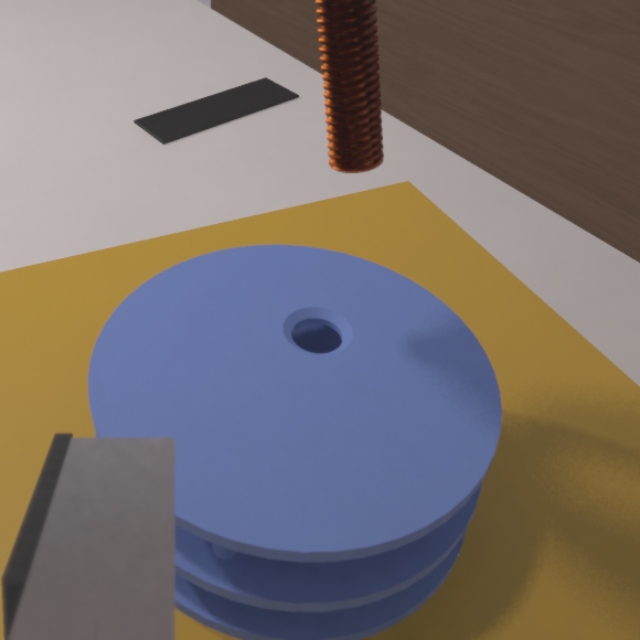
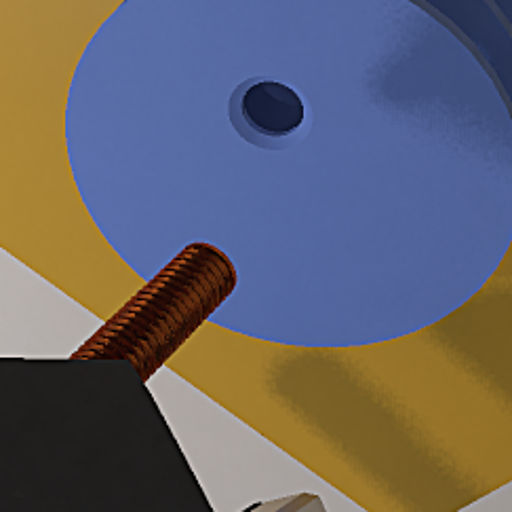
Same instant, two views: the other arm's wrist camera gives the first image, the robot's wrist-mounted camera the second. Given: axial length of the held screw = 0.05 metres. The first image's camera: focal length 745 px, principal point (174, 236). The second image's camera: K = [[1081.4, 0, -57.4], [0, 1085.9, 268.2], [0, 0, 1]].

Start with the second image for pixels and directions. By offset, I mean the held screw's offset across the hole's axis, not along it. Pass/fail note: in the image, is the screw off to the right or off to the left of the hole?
Off to the right

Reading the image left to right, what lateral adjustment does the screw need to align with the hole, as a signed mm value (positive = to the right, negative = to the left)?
-4.1 mm

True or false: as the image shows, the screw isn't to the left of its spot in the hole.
True

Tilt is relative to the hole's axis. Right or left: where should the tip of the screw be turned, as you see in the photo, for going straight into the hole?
left

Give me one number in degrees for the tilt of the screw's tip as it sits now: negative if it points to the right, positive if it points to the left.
-11°

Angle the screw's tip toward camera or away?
away

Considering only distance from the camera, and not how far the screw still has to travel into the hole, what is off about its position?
It is too close to the camera

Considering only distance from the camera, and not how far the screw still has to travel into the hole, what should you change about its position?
Move it farther from the camera

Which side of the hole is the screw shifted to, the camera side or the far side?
The camera side, 1.2 mm.
